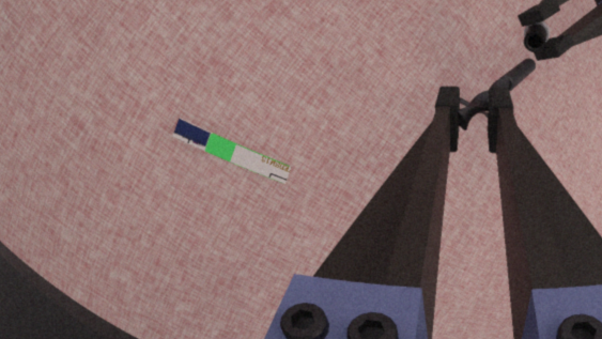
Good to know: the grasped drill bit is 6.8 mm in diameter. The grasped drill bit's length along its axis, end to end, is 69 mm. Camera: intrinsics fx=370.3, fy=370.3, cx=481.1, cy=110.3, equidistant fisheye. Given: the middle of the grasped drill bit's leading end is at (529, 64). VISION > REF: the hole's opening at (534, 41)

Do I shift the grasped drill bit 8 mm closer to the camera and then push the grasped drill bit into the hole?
Not yet. Tilt the grasped drill bit's rear end 14° right, pivoting on its leading end. Then make that move, and guide it straight in.
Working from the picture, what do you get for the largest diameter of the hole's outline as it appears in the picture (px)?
14 px
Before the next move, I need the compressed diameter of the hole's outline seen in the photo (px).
14 px
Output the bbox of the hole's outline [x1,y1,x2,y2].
[527, 34, 541, 48]
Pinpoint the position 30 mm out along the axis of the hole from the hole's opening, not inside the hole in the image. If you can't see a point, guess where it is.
(530, 58)
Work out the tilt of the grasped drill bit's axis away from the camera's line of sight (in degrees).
23°
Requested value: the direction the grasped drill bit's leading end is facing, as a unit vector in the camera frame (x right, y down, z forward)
[0.42, -0.36, 0.84]
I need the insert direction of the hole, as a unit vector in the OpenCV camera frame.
[0.19, -0.41, 0.89]
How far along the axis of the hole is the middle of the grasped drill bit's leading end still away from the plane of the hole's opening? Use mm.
Hard to tell from nearly end-on: about 10 to 29 mm. A side view would settle it.
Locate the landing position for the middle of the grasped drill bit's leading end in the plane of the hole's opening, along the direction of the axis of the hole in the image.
(531, 56)
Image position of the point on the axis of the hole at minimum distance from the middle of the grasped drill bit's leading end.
(532, 49)
